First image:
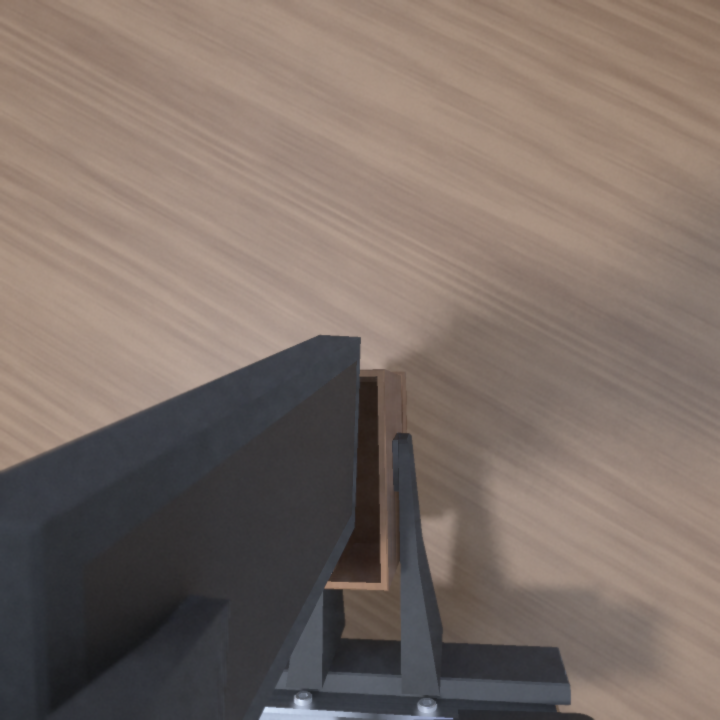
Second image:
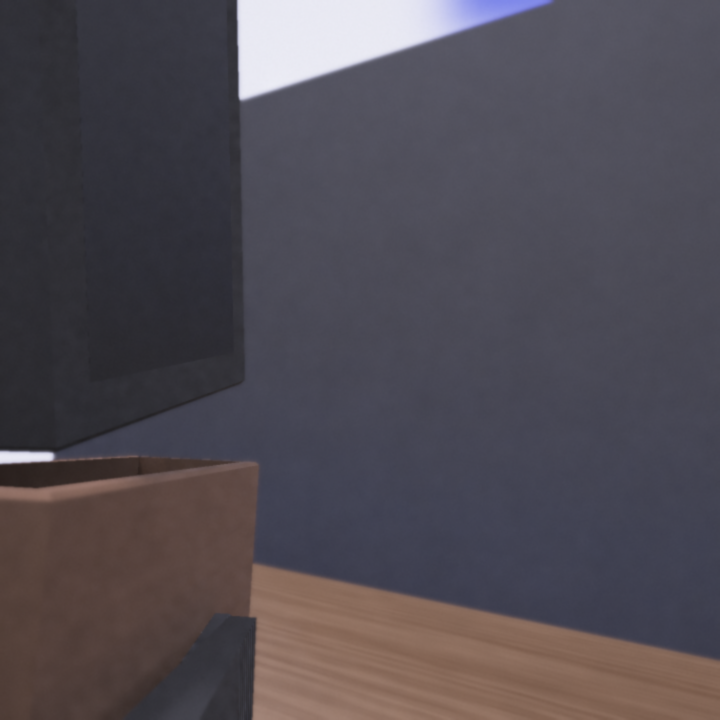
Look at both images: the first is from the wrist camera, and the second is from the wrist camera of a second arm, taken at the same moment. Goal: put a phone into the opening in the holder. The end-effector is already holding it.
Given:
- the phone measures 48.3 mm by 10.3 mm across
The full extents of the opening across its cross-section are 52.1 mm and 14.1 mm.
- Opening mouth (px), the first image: [352, 478]
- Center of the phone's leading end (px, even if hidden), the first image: [337, 432]
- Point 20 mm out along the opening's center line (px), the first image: [337, 488]
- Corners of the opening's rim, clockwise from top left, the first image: [323, 377], [377, 376], [381, 583], [326, 581]
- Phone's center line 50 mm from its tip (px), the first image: [275, 502]
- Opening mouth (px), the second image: [109, 466]
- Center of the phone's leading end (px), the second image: [138, 407]
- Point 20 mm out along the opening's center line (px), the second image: [128, 259]
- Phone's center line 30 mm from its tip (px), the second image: [129, 137]
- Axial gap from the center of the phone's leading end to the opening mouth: 6.1 mm
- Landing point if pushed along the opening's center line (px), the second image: [133, 461]
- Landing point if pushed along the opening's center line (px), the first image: [342, 430]
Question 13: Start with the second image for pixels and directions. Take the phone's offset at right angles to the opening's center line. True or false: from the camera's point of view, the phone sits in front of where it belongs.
False
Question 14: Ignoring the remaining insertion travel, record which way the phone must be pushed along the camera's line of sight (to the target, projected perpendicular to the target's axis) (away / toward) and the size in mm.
Toward, 12.1 mm
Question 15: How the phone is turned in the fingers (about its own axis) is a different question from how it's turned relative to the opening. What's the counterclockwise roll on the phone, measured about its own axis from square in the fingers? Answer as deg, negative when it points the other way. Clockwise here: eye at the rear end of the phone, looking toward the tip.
+1
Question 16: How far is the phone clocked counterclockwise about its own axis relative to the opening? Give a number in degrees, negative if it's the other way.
-5
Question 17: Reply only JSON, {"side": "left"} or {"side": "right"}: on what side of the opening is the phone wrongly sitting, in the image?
{"side": "right"}
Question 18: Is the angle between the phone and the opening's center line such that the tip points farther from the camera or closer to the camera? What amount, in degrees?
Farther, 10°
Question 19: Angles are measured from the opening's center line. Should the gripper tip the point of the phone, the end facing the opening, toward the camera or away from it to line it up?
Toward the camera
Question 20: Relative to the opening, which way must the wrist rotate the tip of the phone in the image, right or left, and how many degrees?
Left, 7 degrees
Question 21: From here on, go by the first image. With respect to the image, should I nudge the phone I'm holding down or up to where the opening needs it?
down
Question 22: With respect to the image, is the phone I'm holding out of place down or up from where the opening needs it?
up
